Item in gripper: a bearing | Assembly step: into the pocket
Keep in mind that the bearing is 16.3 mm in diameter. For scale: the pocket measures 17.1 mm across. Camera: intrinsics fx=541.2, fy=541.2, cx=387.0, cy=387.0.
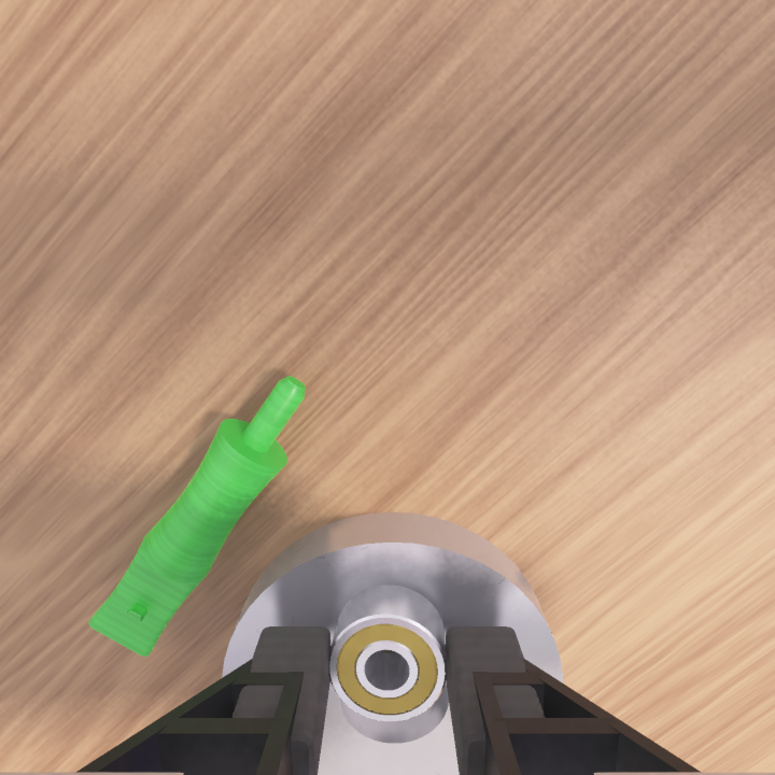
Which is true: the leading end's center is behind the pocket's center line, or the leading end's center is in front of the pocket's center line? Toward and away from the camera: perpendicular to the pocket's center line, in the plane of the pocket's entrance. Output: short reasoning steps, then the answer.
Leading end at [390, 634], pocket at [394, 699]
Gap along the axis ≈ 1.0 mm
Pushed straight in, it lands at [390, 630]
Its miss has a component of 69.4 px toward the viewer
Scale that way ≈ 5.45 px/mm
Offset = 69.4 / 5.45 = 12.7 mm
So: In front
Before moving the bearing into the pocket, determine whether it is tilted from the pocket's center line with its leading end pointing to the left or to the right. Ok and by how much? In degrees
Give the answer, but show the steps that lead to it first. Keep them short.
Leading end at [390, 634]
10 mm back along its center line: [385, 681]
If it were straight, that would be at [390, 687]
The difference has a component of 4.7 px to the left
At about 7.6 px/mm, that's 4.7 / 7.6 = 0.6 mm
Its rear end leans asin(0.6 / 10) = 3° that way, so its leading end points to the right
So: 3 deg right
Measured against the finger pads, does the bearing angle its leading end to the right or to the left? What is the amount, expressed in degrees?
4 deg right
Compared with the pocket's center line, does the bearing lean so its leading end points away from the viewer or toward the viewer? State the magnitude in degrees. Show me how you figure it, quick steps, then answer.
If it were straight, the bearing would be seen about 39° from end-on
It's seen about 34° from end-on
Its rear end leans 39 - 34 = 5° toward the viewer, so its leading end points away from the viewer
So: 5 deg away
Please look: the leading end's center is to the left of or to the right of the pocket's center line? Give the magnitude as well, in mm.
0.6 mm left
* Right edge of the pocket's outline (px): [448, 699]
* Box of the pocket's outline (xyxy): [340, 653, 448, 743]
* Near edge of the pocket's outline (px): [394, 653]
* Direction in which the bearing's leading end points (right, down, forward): [0.06, -0.17, 0.98]
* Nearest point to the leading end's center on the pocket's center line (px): [394, 704]
